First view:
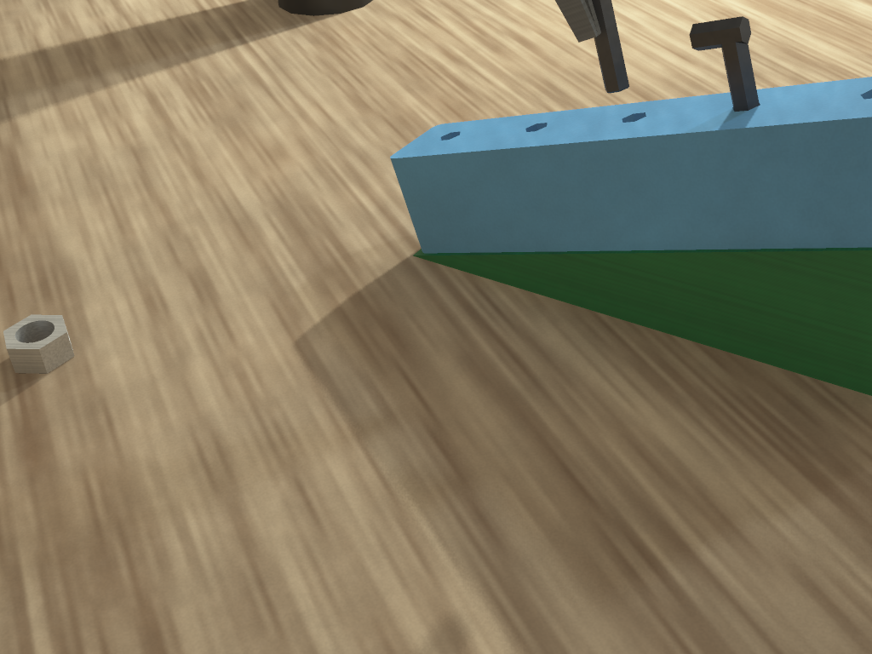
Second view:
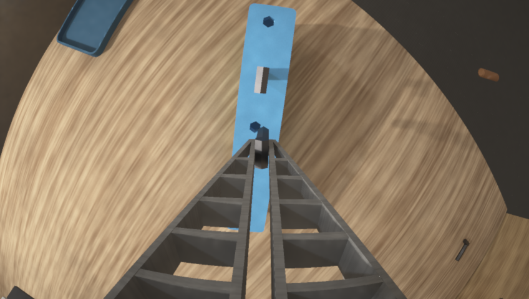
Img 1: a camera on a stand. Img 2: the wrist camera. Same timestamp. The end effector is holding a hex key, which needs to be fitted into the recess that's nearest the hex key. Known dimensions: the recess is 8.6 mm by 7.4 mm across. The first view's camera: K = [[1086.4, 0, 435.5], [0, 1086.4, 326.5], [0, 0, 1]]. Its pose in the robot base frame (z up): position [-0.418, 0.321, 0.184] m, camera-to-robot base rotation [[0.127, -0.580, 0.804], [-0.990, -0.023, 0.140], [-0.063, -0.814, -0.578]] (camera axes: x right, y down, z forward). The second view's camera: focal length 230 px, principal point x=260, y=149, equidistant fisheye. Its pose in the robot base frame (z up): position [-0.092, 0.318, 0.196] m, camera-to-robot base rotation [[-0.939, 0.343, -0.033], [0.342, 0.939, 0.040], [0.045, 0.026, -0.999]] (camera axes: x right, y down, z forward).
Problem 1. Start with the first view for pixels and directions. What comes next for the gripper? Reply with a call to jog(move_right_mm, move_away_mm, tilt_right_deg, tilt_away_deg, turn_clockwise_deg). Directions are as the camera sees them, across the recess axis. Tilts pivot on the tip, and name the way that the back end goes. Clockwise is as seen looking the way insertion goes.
jog(2.8, 4.7, -2, -2, 6)
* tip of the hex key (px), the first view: x=617, y=89
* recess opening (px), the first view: x=634, y=117
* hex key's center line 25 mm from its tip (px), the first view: x=600, y=8
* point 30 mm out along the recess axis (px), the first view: x=611, y=24
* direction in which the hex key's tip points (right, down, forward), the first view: [0.27, 0.88, 0.38]
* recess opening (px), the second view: x=255, y=127
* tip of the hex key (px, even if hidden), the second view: x=263, y=132
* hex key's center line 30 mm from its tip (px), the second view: x=262, y=145
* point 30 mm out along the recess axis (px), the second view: x=254, y=138
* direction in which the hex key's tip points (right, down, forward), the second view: [0.04, -0.30, 0.95]
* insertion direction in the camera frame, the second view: [-0.01, -0.31, 0.95]
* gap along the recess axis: 11 mm
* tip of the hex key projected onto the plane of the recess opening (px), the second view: x=263, y=128
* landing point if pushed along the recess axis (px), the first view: x=626, y=124
